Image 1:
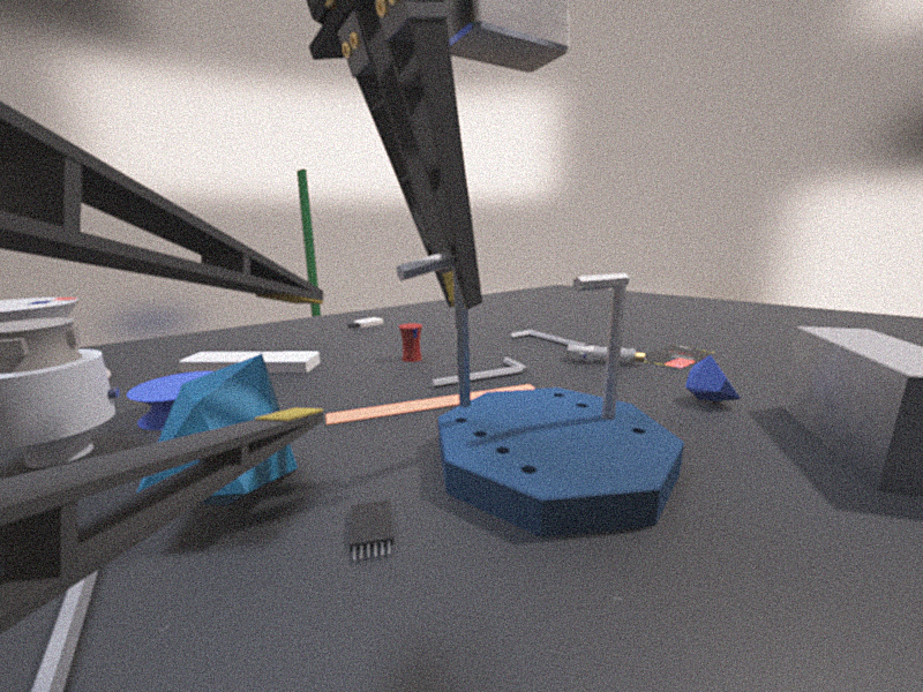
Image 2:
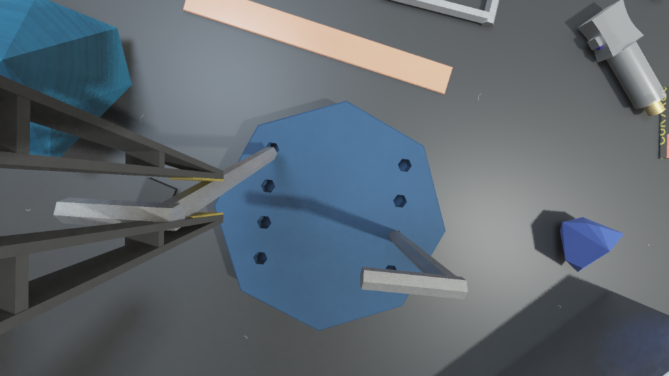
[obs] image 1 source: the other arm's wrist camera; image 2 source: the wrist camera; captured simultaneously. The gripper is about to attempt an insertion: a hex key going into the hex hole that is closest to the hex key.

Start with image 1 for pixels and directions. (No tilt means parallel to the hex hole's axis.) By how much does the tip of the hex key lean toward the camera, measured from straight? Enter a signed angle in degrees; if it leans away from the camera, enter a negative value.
-18°
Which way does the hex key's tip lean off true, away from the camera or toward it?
Away
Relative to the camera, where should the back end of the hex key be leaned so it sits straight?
Away from the camera
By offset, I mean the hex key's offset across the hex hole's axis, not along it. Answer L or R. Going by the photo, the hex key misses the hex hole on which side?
R
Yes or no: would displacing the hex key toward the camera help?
No
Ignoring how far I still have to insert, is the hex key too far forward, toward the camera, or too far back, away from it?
It's too far forward.
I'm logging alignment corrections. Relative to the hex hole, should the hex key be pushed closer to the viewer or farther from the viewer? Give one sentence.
It should be pushed farther from the viewer.
